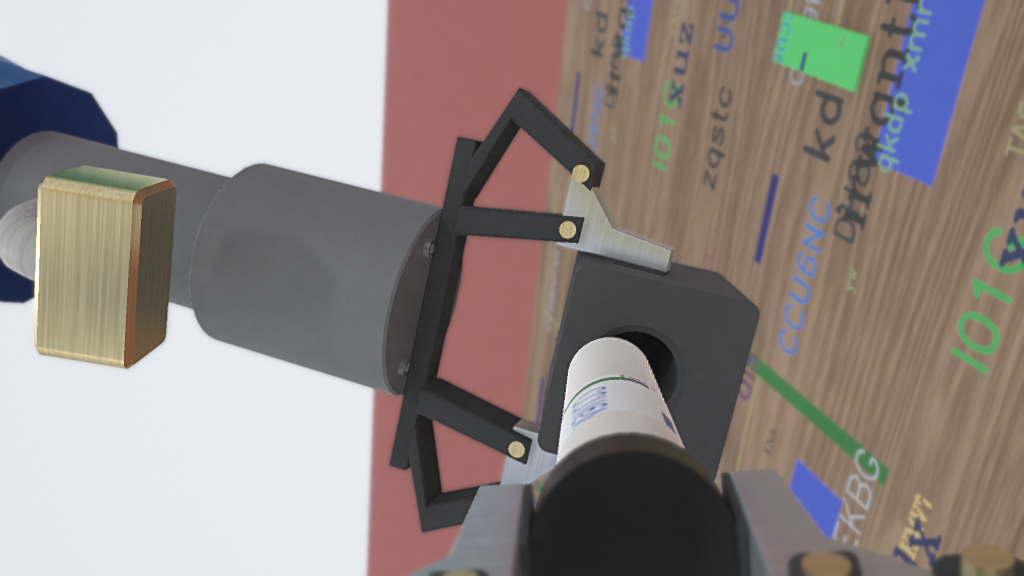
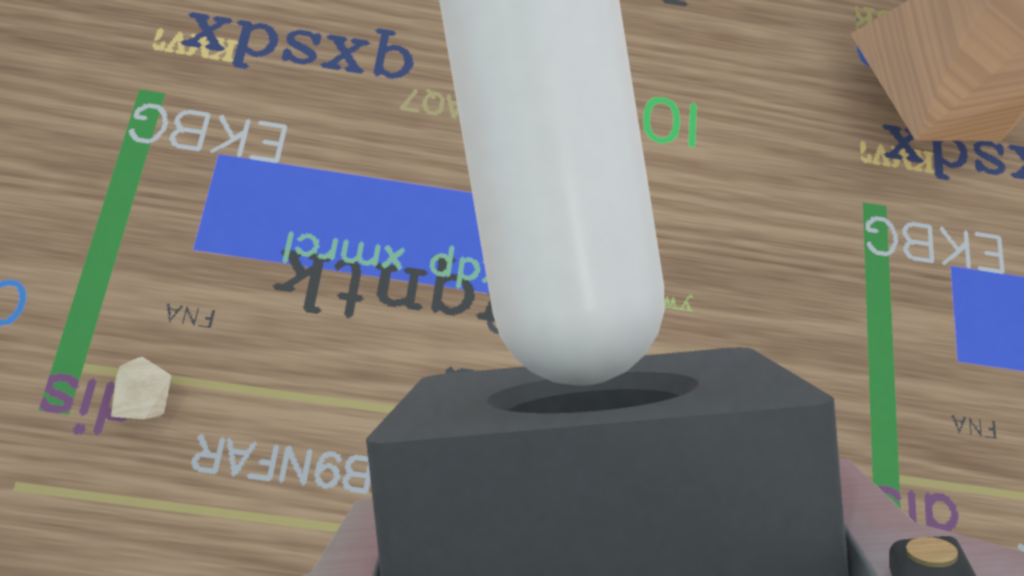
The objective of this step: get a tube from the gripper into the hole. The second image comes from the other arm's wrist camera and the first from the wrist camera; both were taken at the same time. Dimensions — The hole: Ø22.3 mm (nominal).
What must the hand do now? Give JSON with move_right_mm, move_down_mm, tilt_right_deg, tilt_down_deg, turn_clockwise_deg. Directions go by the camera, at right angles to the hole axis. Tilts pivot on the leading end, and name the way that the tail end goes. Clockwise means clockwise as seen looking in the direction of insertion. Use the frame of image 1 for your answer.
{"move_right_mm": 6.4, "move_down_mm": 1.5, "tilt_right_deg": 0, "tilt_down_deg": 4, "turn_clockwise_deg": 0}
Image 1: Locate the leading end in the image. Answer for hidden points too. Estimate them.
(608, 372)
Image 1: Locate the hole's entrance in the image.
(633, 376)
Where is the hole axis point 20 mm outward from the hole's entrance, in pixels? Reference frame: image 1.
(638, 397)
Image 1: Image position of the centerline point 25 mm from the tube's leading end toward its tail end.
(611, 391)
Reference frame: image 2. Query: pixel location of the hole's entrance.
(591, 390)
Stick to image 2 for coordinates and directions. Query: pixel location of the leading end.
(591, 381)
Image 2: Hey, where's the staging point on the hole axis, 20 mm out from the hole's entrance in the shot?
(576, 230)
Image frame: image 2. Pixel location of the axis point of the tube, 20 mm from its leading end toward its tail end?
(563, 212)
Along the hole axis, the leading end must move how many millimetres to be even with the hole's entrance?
2 mm
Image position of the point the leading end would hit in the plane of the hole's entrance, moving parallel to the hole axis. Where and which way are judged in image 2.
(593, 400)
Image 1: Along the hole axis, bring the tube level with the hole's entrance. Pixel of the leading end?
(608, 370)
